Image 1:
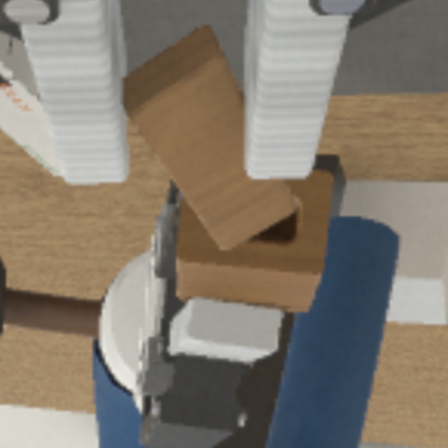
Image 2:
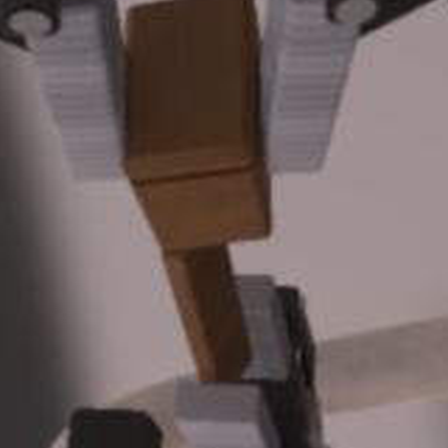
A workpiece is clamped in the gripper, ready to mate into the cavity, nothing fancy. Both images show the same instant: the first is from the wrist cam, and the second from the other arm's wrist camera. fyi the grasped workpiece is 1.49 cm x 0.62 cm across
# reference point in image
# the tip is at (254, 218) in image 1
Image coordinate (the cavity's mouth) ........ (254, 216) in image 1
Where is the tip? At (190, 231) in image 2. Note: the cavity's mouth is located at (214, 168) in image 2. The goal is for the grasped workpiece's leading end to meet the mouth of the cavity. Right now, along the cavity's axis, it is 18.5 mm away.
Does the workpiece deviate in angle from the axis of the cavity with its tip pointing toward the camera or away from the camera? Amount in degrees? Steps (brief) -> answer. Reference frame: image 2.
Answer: Tip at (190, 231)
30 mm back along its center line: (218, 337)
If it were straight, that would be at (216, 300)
The difference has a component of 38.8 px toward the camera
At about 3.98 px/mm, that's 38.8 / 3.98 = 9.7 mm
Its back end leans asin(9.7 / 30) = 19° that way, so its tip points away from the camera
Answer: away, 19 deg
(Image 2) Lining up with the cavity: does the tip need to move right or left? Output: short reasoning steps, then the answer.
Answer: Tip at (190, 231), cavity at (214, 168)
Gap along the axis ≈ 18.5 mm
Pushed straight in, it lands at (168, 176)
Its miss has a component of 46.4 px left
Scale that way ≈ 5.69 px/mm
Offset = 46.4 / 5.69 = 8.2 mm
Answer: right
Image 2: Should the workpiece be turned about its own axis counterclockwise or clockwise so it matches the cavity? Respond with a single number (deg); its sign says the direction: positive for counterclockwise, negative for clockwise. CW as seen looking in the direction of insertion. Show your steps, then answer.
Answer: Across its tip, its midline runs from (179, 228) to (200, 234)
Matched to the cavity, that would run from (177, 233) to (202, 230)
So it's rolled about 29° counterclockwise
Answer: -29
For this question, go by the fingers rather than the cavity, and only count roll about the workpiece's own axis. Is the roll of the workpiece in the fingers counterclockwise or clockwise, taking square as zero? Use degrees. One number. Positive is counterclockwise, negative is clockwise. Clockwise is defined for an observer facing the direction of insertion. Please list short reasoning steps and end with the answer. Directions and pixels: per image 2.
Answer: Across its tip, its midline runs from (179, 228) to (200, 234)
Square in the fingers, that would run from (177, 232) to (202, 231)
So it's rolled about 21° counterclockwise
Answer: +21
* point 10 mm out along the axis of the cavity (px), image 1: (257, 193)
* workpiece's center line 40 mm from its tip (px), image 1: (175, 83)
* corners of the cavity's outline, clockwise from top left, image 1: (213, 191), (300, 199), (295, 241), (208, 233)
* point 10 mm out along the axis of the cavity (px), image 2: (224, 201)
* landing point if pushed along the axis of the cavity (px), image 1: (248, 259)
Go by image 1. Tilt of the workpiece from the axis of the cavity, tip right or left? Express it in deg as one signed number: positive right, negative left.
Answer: +19
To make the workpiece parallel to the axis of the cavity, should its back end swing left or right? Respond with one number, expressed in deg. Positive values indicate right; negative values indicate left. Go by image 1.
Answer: +19
